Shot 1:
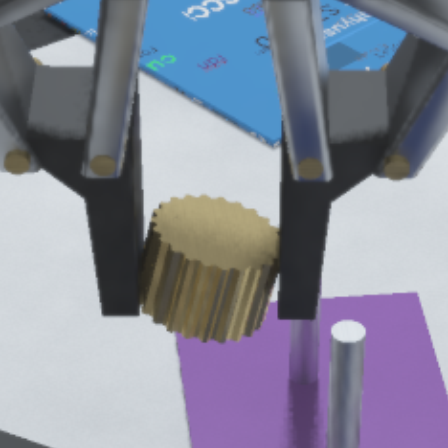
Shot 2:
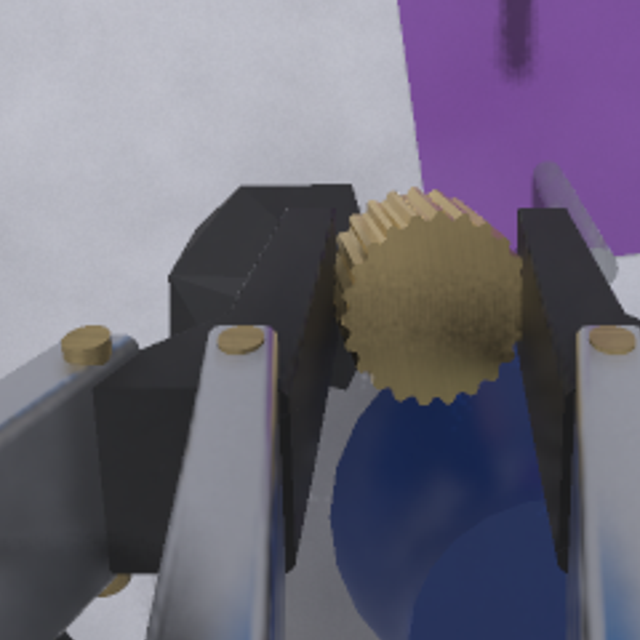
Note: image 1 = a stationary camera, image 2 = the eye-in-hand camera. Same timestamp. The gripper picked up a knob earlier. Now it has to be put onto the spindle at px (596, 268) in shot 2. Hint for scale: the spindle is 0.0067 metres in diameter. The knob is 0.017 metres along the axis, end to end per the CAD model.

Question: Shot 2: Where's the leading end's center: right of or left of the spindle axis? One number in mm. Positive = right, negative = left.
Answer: -27.7
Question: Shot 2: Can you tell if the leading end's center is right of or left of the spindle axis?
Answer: Left
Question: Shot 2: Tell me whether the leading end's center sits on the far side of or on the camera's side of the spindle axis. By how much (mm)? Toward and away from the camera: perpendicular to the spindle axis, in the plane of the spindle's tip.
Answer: Camera's side, 8.3 mm
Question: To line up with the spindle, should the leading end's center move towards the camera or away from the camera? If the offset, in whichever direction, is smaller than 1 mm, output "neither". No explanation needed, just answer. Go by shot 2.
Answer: Away
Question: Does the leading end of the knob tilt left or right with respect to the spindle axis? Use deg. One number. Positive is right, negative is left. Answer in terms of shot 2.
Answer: -14
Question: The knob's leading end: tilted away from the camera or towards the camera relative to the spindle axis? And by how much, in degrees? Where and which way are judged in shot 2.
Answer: Away, 1°
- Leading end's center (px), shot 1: x=199, y=303
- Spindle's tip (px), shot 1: x=348, y=331
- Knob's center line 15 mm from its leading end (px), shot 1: x=216, y=238
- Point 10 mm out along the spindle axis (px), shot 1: x=350, y=290
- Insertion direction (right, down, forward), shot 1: [0.00, 0.78, 0.62]
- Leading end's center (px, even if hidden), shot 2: x=412, y=272
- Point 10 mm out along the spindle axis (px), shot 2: x=610, y=294
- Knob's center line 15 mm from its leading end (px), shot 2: x=435, y=304
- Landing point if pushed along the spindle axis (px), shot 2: x=413, y=260
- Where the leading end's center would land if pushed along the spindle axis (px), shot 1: x=199, y=324
